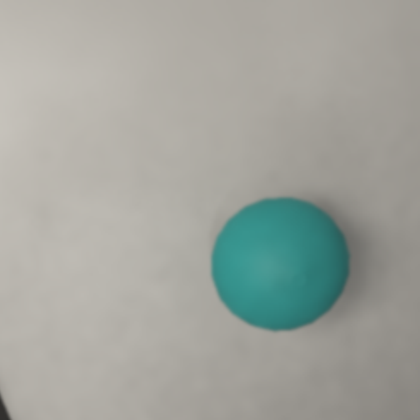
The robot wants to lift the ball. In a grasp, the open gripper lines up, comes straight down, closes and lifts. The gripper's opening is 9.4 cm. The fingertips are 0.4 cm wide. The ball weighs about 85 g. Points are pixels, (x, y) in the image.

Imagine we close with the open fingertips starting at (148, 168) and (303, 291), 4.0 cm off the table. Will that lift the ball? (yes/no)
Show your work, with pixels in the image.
Way in: a finger hits the ball at (321, 300).
Answer: no
